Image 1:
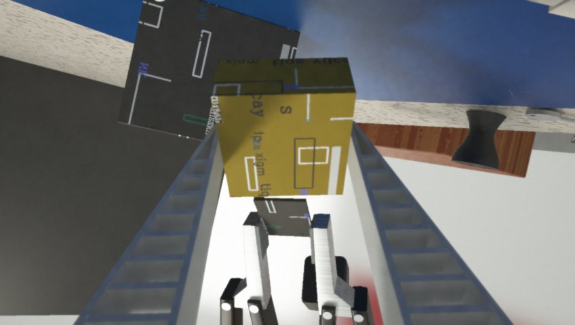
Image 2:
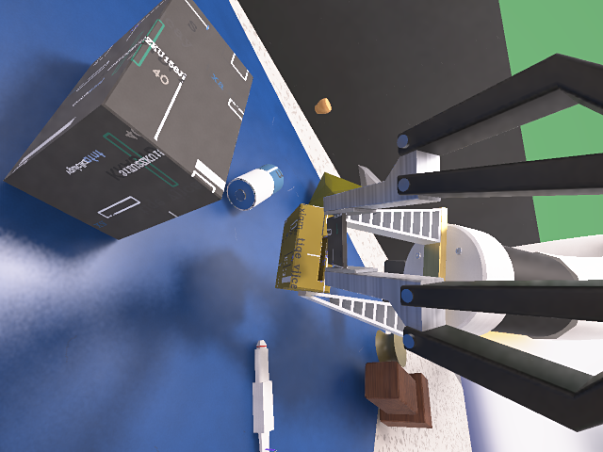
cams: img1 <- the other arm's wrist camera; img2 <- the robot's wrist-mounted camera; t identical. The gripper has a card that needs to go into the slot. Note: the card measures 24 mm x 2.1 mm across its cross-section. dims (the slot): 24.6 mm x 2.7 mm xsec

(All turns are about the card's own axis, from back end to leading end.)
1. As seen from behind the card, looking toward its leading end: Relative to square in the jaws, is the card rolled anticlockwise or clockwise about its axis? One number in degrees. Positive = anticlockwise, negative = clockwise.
0.0
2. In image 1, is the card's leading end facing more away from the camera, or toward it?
toward
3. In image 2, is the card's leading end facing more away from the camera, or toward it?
away
